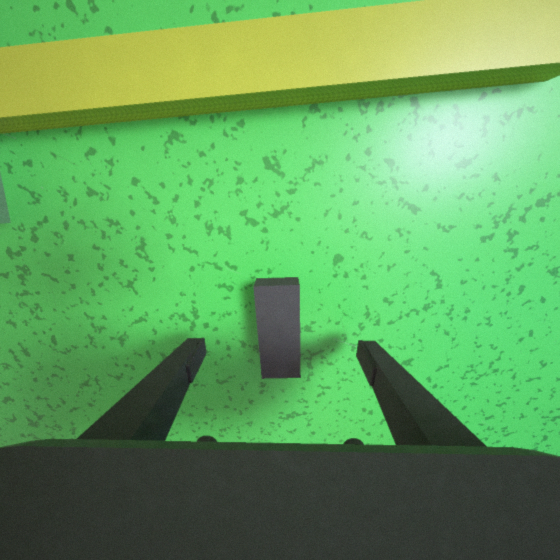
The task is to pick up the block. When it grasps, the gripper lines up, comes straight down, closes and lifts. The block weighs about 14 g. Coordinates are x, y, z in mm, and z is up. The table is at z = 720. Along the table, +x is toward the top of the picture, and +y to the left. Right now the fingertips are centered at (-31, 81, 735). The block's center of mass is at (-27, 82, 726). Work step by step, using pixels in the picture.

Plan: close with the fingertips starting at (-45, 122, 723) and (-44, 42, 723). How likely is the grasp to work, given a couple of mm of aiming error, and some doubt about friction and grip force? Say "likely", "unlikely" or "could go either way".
Open fingertips: (213, 352) and (345, 351)
Their height above the table: 3 mm
Way in: clear.
The fingers overlap it by 9 mm from their tips.
Width at the pads: 22 mm
Once gripped, the pads press on it head-on.
Weight: about 14 g
Center of mass: (279, 329), 18 mm horizontally from the middle of where it's gripped
The pads can hold that.
Answer: likely
